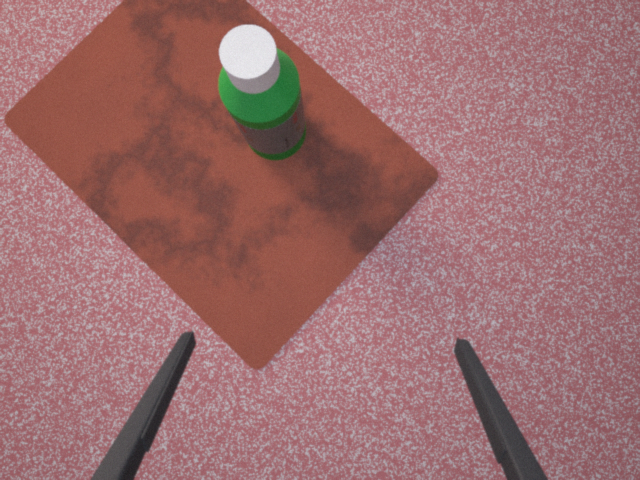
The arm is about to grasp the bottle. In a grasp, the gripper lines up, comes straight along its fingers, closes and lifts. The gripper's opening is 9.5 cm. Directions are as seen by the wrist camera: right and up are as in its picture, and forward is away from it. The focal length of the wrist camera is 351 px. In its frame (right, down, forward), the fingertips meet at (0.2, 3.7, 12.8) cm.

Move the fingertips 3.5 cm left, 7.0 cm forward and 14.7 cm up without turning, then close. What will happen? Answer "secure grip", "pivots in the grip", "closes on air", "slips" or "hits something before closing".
secure grip

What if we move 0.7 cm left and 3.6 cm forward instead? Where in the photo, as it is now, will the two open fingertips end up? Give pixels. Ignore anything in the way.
(207, 316) and (410, 321)

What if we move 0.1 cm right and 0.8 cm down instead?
(197, 359) and (457, 366)

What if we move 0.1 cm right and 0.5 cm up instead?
(198, 323) and (458, 330)

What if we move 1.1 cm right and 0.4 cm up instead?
(224, 325) and (485, 332)
